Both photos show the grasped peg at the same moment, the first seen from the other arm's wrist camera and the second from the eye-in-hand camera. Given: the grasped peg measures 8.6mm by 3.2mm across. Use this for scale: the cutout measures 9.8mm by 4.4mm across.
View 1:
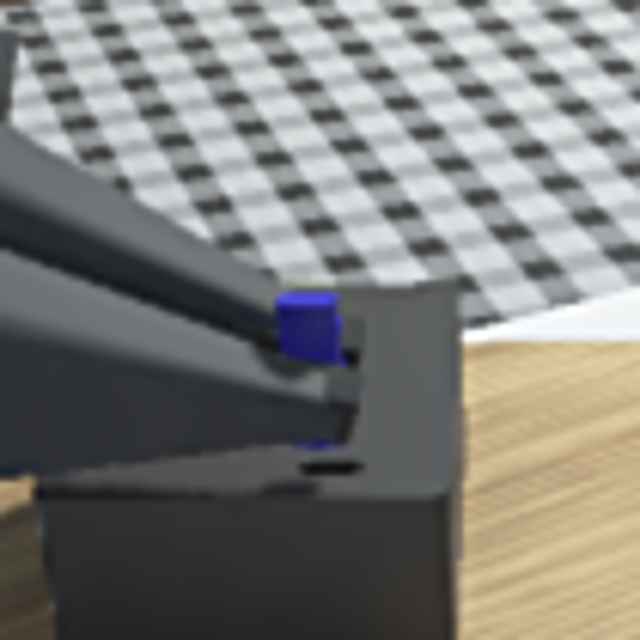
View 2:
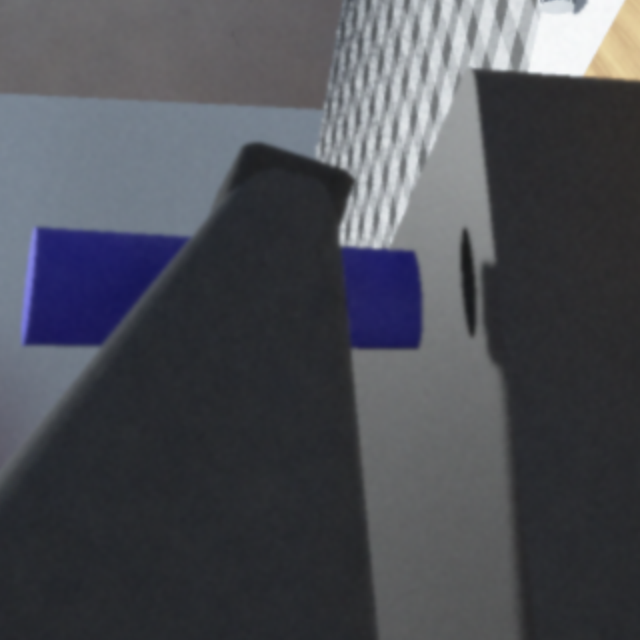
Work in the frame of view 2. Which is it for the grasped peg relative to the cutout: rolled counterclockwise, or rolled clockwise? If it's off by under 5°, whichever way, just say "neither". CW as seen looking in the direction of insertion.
neither

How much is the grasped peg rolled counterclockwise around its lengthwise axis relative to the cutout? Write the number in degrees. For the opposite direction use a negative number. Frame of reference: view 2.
+1

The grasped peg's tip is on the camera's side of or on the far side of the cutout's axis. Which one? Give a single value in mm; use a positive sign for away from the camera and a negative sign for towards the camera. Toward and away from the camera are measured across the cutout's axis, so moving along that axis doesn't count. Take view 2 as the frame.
-0.6

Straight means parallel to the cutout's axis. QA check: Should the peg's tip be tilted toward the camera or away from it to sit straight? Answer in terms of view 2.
The tip should be tilted 7° toward the camera.

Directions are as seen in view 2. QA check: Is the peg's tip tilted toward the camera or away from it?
The tip is tilted 7° away from the camera.

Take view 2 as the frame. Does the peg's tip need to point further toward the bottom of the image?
No

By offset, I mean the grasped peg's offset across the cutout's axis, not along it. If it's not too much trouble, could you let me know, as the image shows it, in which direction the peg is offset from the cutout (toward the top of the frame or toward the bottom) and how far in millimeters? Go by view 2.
Toward the bottom of the frame, 1.3 mm

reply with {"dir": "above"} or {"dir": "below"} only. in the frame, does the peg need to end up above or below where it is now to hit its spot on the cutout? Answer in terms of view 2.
{"dir": "above"}
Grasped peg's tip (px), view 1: [319, 442]
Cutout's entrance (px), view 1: [330, 467]
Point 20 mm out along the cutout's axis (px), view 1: [321, 345]
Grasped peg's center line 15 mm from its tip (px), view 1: [311, 358]
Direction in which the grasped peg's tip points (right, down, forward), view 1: [0.02, 0.73, 0.68]
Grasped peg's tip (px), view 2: [415, 299]
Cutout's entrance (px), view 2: [468, 281]
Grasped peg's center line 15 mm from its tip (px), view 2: [201, 291]
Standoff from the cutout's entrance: 4.2 mm
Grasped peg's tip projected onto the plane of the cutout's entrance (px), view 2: [469, 297]
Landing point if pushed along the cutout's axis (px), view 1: [320, 467]
